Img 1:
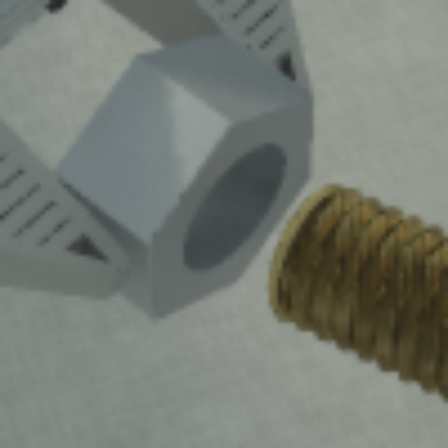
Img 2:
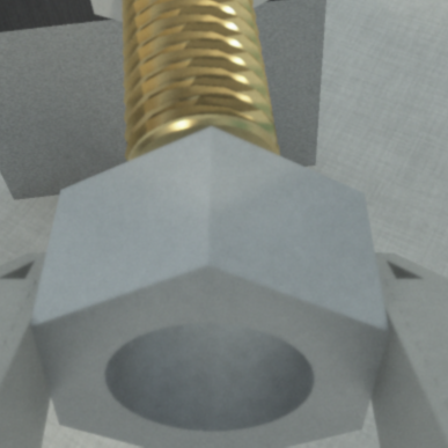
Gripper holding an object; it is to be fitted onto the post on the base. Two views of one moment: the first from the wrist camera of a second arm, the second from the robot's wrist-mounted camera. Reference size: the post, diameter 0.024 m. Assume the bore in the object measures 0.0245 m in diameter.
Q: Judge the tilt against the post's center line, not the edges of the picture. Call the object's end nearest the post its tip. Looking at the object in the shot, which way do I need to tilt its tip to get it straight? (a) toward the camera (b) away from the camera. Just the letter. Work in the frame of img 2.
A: a

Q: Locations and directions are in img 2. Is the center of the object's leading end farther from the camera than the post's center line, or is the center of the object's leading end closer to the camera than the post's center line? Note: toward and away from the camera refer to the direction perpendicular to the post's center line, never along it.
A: Closer

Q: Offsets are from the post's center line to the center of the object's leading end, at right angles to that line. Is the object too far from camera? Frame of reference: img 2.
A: No

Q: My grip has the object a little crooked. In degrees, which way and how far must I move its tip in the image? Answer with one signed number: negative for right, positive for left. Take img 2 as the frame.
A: 5.6°

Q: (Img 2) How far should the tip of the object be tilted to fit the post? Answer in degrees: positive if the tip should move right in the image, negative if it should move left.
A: -5.6°
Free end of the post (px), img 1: x=308, y=249
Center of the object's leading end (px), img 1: x=235, y=207
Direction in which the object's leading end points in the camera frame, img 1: [0.78, 0.50, -0.37]
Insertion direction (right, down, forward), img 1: [0.84, 0.33, -0.43]
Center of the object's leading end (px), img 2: x=212, y=245
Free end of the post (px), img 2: x=204, y=170
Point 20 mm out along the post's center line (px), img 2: x=216, y=290
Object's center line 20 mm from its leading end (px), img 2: x=209, y=379
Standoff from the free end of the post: 14.1 mm
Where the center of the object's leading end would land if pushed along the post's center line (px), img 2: x=203, y=162
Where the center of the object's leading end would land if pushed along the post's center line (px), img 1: x=307, y=241
